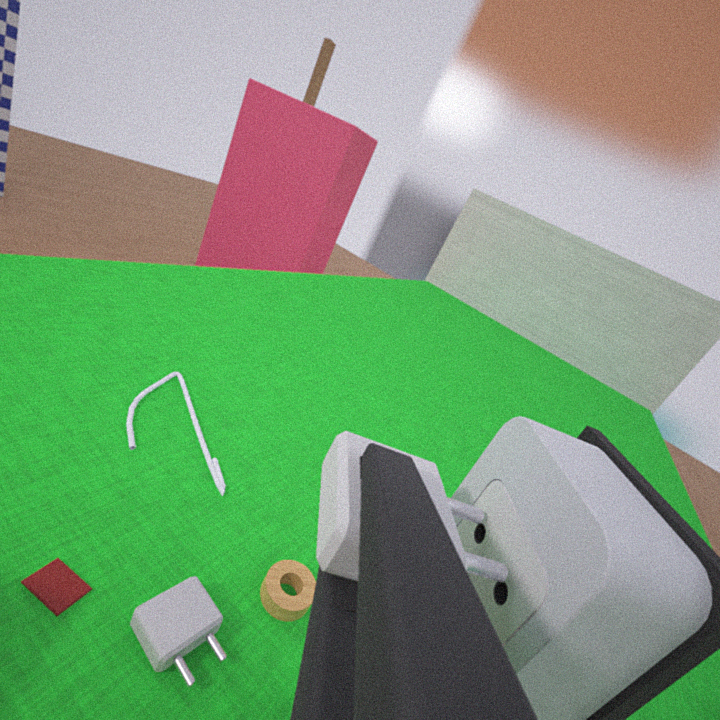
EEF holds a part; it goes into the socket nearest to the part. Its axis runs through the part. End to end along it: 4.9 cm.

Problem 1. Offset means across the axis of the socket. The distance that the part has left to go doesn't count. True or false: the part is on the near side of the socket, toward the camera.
True
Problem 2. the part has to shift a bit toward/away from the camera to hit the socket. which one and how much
away, 2.6 mm
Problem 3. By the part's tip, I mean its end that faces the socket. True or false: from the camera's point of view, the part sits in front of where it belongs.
True
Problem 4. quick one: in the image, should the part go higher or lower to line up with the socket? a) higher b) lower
b
